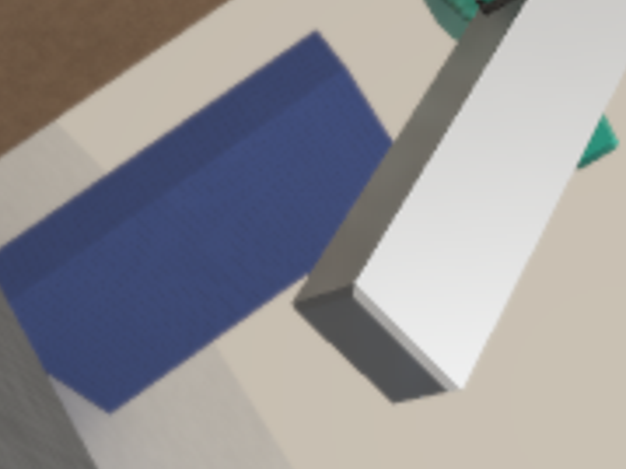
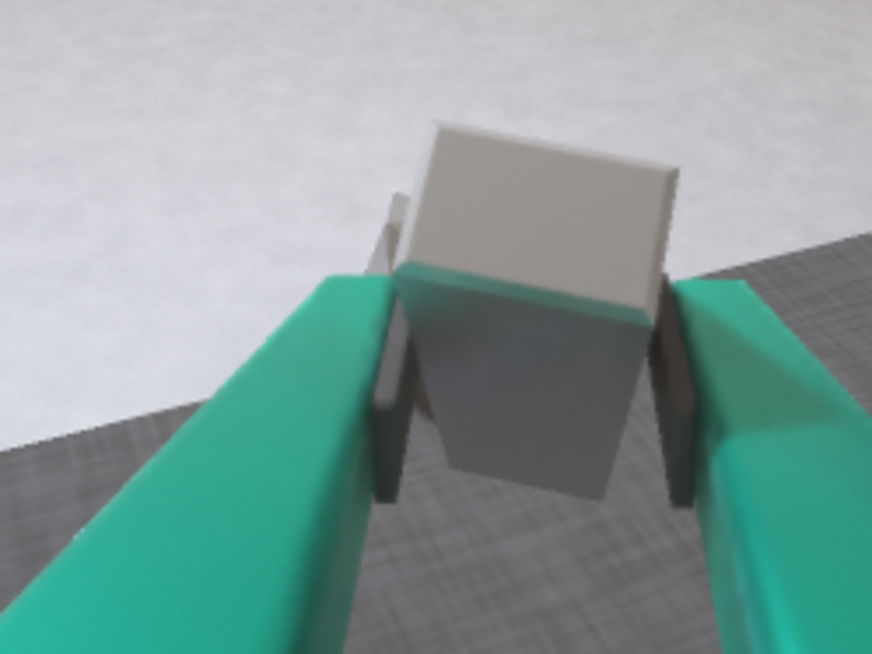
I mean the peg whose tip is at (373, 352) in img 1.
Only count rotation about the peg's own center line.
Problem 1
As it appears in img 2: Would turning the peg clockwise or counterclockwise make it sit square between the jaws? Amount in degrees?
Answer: 11° counterclockwise
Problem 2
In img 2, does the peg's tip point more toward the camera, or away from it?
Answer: Away
